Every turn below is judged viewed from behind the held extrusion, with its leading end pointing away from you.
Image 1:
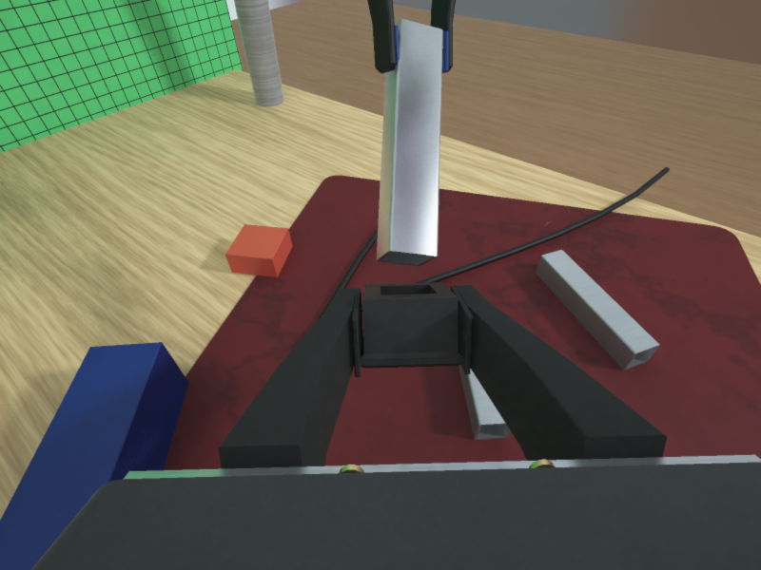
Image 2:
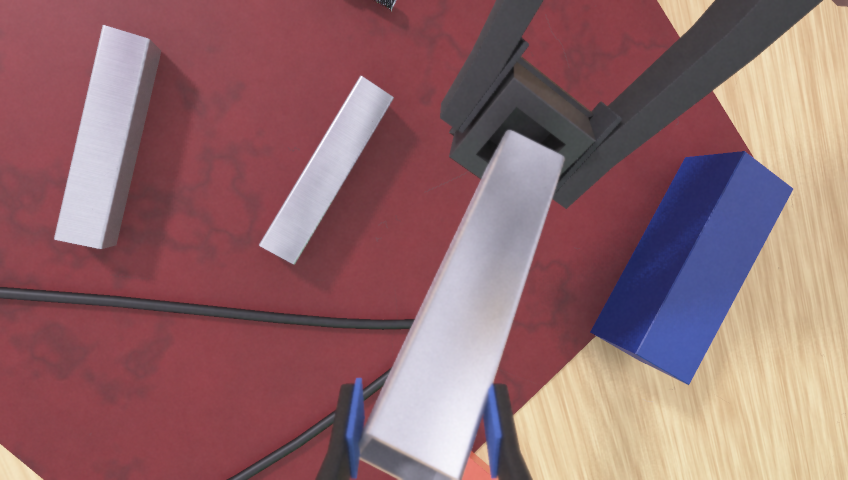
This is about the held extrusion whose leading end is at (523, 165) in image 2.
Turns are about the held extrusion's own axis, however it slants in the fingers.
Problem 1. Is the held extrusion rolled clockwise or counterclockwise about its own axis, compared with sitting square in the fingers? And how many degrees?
clockwise, 16.1 degrees
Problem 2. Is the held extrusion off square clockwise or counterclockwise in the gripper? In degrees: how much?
clockwise, 16.1 degrees
